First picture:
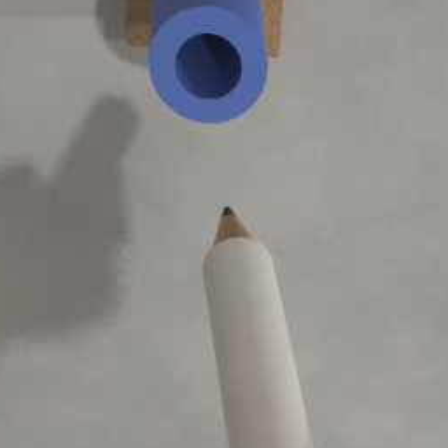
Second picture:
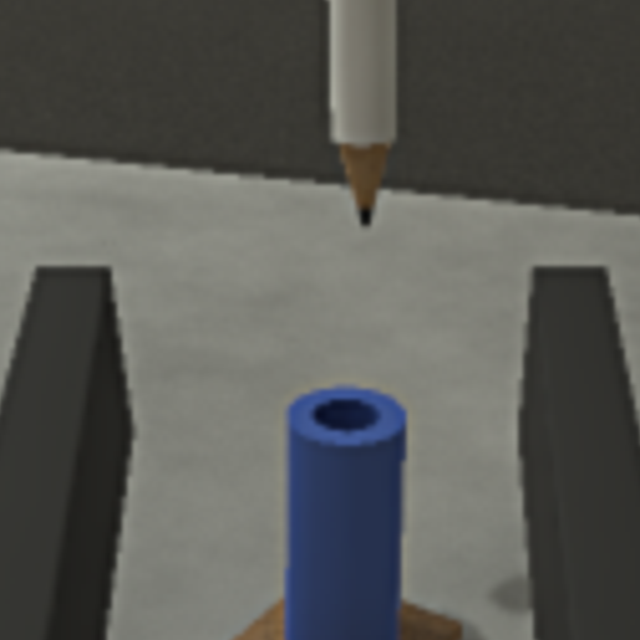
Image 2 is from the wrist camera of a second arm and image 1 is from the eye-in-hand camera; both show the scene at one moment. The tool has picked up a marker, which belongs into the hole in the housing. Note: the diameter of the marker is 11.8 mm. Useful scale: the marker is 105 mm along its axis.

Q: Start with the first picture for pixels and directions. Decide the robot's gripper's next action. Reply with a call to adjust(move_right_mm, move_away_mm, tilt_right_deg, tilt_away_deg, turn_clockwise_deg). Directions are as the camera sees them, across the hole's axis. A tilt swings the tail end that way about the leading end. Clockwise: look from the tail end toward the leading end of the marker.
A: adjust(-2.5, -11.2, -5, -4, 0)
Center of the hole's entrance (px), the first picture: x=208, y=67
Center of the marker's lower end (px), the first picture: x=227, y=209
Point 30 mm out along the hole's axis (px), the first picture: x=210, y=141
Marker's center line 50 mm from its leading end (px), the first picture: x=262, y=403
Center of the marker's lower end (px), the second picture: x=366, y=227
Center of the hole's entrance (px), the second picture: x=346, y=415
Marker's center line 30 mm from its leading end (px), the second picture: x=363, y=65
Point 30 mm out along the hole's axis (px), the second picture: x=349, y=265
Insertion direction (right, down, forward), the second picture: [-0.02, 0.92, 0.38]
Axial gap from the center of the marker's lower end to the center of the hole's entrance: 32.8 mm
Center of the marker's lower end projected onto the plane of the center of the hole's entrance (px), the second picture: x=362, y=387
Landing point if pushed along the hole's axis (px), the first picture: x=223, y=123
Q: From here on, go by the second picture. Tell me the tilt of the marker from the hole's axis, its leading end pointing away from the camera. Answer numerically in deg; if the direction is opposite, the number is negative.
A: -6
